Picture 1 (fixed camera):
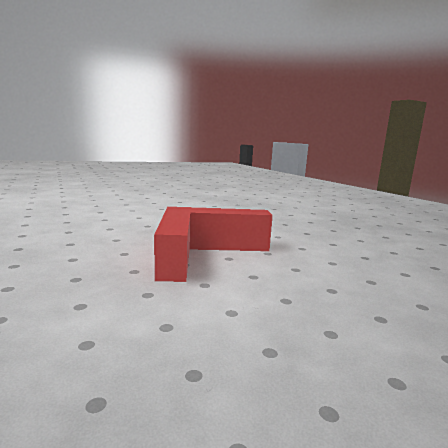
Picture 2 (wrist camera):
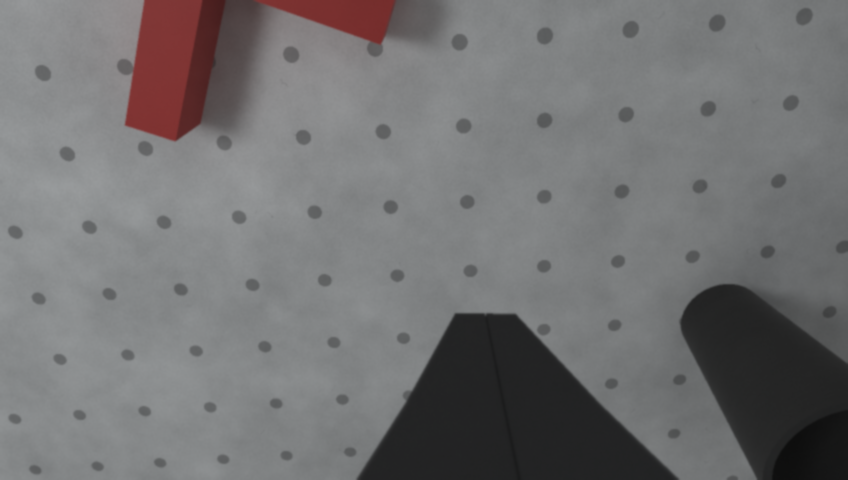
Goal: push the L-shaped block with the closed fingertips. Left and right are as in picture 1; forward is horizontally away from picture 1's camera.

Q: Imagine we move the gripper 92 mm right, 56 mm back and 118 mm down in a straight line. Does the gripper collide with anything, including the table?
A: No.
